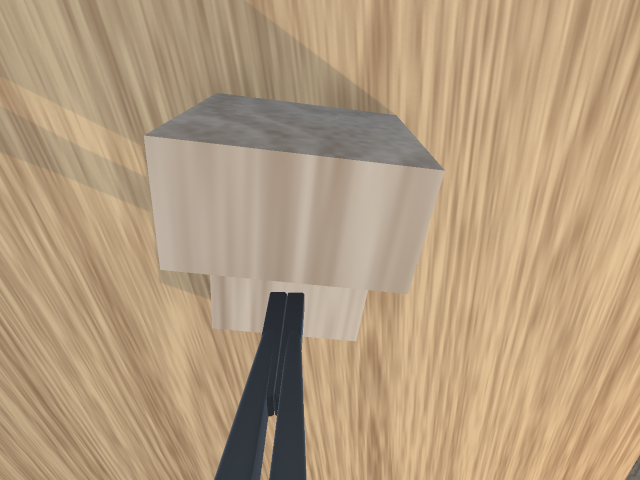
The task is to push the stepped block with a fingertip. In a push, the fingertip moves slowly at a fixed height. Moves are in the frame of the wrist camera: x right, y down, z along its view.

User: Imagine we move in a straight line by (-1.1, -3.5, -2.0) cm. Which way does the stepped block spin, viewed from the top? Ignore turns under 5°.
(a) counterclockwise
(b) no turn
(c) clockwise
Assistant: c

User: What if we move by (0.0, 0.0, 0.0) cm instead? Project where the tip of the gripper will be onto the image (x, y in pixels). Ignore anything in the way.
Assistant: (287, 301)

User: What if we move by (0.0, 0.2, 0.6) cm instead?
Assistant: (288, 304)

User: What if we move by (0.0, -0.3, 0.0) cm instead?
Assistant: (287, 292)

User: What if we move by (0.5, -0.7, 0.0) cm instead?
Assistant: (300, 281)

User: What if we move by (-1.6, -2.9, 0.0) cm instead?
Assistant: (242, 218)

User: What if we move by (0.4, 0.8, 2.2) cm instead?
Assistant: (301, 311)

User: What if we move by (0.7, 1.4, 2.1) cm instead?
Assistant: (308, 327)
